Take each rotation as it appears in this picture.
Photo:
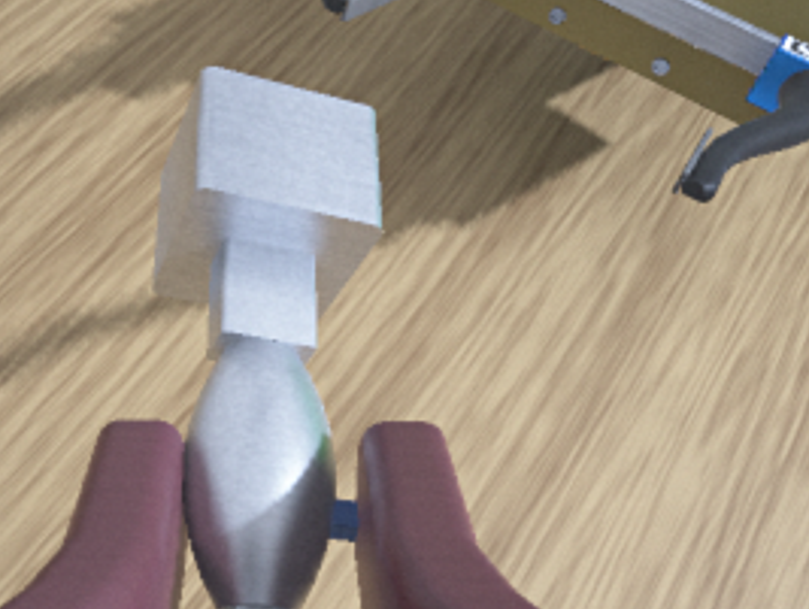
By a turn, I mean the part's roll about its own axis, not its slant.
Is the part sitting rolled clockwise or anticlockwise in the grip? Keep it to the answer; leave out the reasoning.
Clockwise
